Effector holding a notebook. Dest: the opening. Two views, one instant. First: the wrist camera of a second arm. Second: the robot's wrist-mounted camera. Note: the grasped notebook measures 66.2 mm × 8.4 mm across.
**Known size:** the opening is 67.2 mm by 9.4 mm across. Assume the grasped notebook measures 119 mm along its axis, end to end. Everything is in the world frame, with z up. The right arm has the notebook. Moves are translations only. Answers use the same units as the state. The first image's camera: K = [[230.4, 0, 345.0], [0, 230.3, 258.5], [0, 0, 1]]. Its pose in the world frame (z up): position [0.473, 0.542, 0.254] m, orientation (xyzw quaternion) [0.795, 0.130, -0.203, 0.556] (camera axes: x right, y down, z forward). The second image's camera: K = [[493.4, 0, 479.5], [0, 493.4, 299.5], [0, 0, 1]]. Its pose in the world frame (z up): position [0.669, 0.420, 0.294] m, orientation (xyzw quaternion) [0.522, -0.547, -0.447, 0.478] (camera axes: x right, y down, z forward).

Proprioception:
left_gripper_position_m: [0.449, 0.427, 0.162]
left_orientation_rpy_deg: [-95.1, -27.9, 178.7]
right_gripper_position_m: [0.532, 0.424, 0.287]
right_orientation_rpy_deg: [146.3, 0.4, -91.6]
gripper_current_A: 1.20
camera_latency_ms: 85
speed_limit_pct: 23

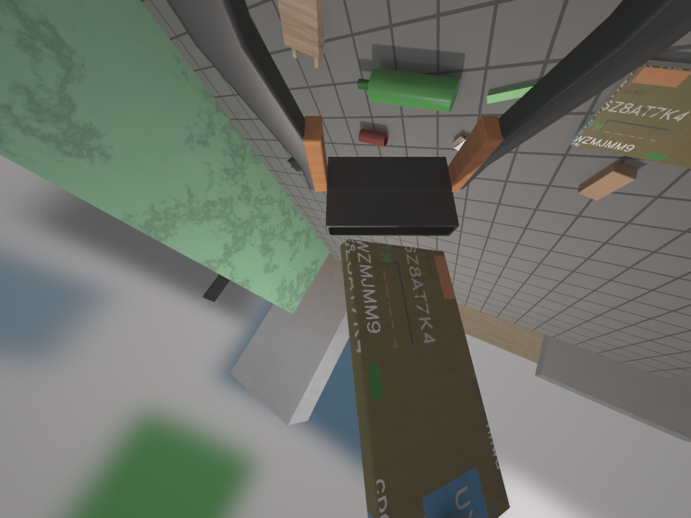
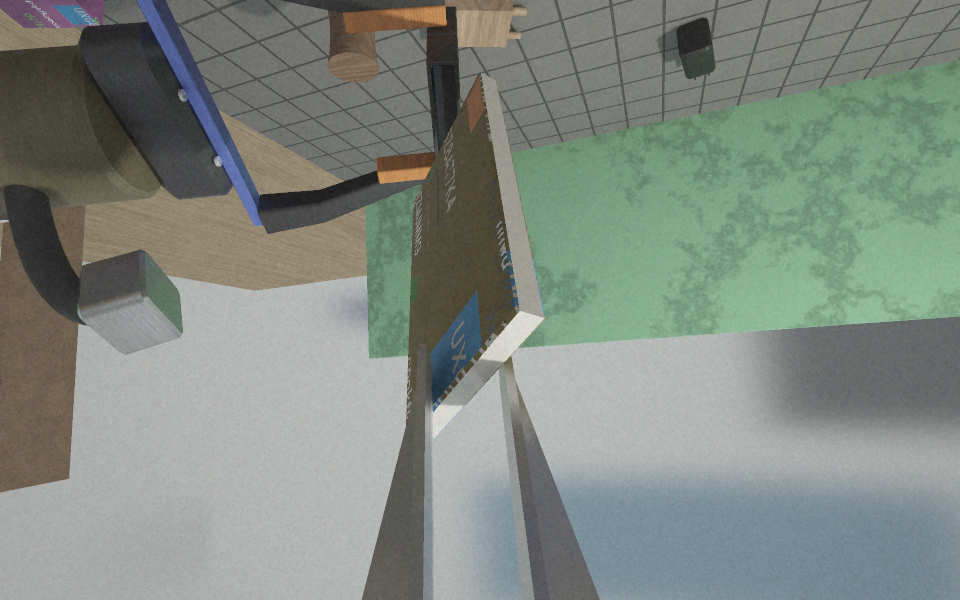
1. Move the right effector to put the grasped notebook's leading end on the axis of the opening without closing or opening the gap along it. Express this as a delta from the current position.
[-0.003, 0.002, 0.001]
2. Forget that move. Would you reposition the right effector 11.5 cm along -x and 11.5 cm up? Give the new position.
[0.417, 0.424, 0.402]
